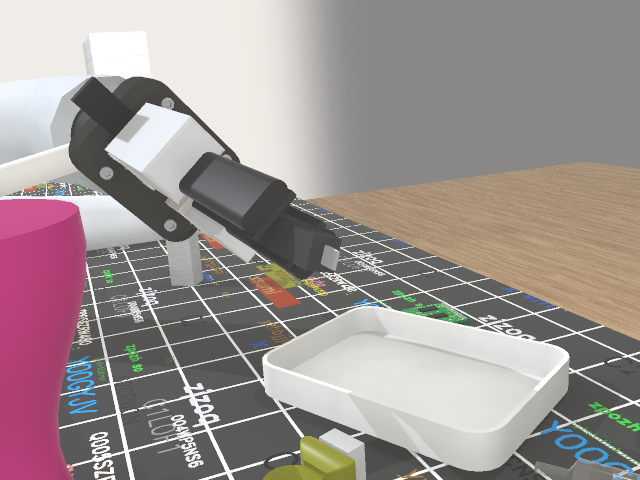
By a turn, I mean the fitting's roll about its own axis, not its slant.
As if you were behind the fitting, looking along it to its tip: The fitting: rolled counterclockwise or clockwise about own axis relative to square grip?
Clockwise
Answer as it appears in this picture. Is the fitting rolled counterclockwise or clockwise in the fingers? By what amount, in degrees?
Counterclockwise, 30.7 degrees
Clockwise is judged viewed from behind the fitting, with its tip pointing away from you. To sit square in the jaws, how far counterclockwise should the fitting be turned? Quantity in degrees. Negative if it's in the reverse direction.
30.7
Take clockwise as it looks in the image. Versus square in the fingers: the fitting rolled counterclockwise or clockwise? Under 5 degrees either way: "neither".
Counterclockwise
